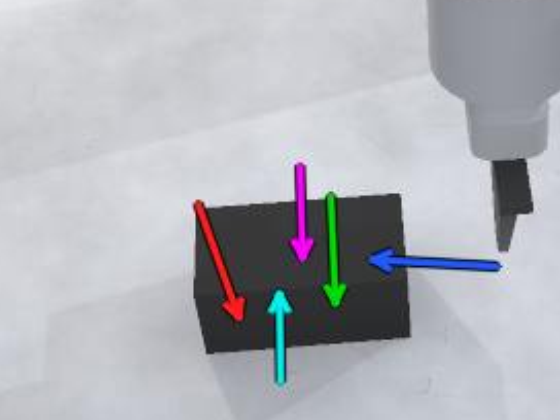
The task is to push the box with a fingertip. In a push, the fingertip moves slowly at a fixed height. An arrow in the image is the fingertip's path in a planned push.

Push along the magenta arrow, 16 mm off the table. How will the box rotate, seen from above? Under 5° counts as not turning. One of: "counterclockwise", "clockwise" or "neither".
neither
